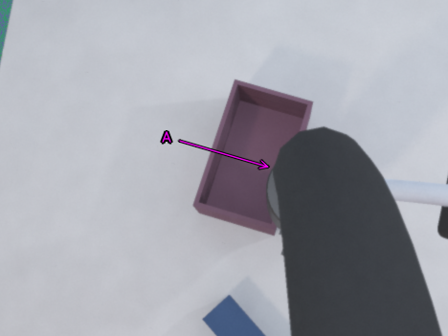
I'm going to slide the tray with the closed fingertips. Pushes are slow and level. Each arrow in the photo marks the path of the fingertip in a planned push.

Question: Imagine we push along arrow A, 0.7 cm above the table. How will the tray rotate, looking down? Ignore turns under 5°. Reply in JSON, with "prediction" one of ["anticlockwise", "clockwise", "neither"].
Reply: {"prediction": "neither"}
